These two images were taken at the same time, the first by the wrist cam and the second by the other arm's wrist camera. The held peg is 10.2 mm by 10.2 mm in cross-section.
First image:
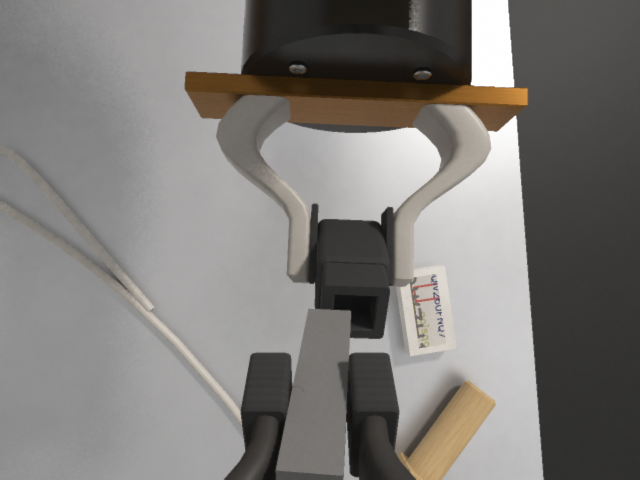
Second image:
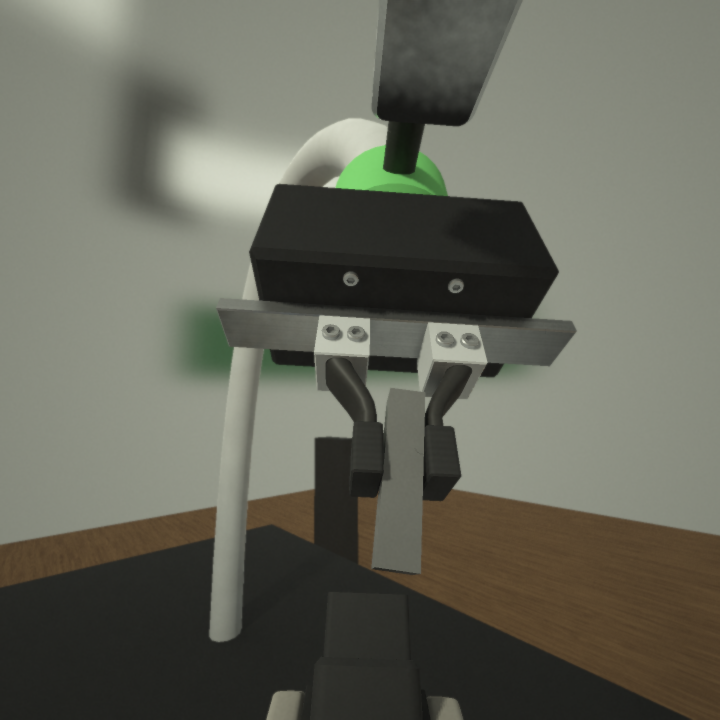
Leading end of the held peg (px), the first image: (329, 327)
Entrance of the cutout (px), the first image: (354, 313)
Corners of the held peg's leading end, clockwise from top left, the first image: (308, 308), (351, 310), (349, 346), (308, 343)
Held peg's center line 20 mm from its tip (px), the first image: (322, 384)
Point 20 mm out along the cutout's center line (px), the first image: (359, 372)
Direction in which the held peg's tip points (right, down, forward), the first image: [0.09, -0.40, 0.91]
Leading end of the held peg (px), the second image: (394, 571)
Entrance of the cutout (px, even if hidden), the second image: (367, 597)
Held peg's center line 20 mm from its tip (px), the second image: (399, 483)
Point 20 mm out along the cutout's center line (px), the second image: (368, 504)
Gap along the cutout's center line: 5.4 mm
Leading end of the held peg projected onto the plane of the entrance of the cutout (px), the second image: (395, 599)
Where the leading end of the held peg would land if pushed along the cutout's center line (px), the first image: (329, 313)
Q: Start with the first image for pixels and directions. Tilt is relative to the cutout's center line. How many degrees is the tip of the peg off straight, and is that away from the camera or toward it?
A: 6.7°, away from the camera
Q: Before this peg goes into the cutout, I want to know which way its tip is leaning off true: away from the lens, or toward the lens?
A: Away from the lens
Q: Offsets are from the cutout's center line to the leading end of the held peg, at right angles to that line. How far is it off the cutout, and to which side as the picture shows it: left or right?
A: 6.3 mm to the left
